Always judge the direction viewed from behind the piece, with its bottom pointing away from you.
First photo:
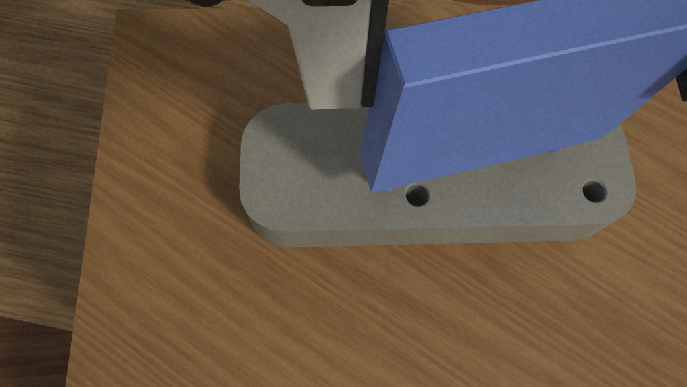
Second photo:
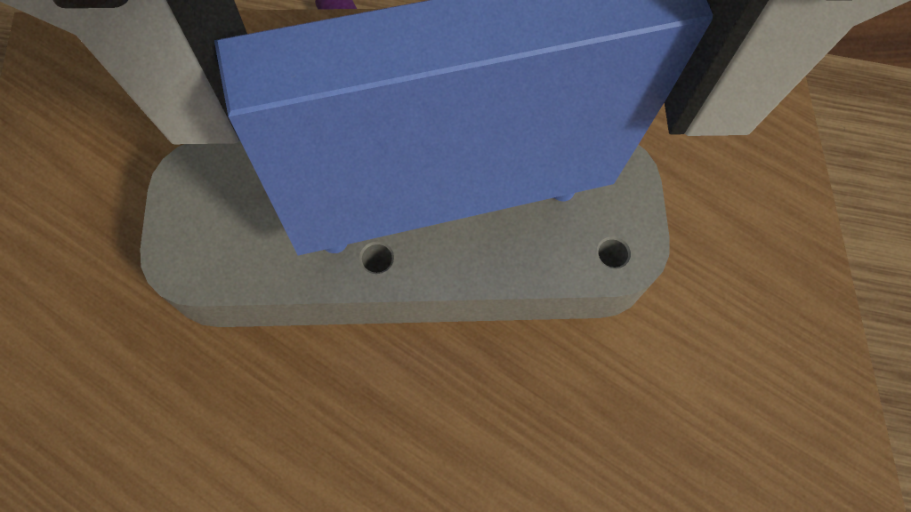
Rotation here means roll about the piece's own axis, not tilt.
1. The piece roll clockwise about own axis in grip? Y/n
No

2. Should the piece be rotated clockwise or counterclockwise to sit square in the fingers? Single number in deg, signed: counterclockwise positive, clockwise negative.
-13

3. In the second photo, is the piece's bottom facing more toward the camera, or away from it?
Away
